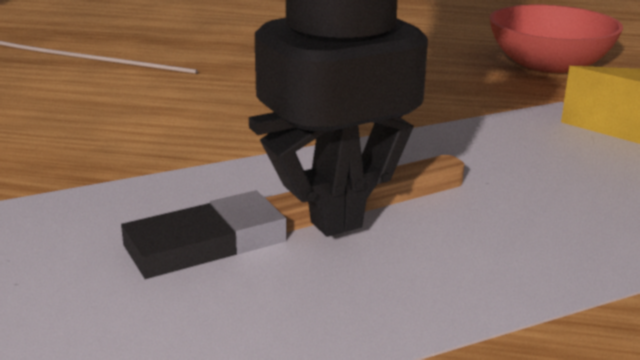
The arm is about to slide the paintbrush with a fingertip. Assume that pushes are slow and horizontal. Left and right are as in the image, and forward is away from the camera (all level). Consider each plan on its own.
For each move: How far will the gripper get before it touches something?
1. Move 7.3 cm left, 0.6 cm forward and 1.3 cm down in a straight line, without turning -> About 1.2 cm
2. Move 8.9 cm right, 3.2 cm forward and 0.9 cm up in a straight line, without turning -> All the way
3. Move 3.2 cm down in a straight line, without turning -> About 0.9 cm
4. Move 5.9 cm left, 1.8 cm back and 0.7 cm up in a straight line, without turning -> About 1.2 cm
